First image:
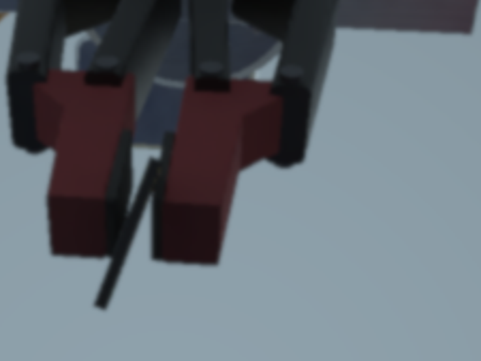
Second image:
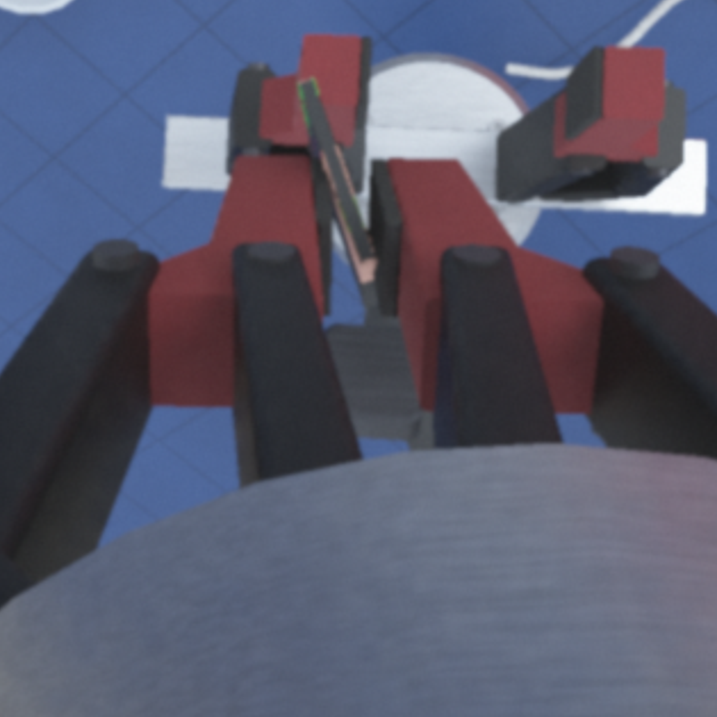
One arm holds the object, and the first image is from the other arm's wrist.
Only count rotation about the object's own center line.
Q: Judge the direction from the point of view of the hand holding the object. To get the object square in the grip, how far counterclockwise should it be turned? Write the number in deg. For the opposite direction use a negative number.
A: -18
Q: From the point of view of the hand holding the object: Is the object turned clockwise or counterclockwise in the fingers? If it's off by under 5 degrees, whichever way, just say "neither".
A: Counterclockwise
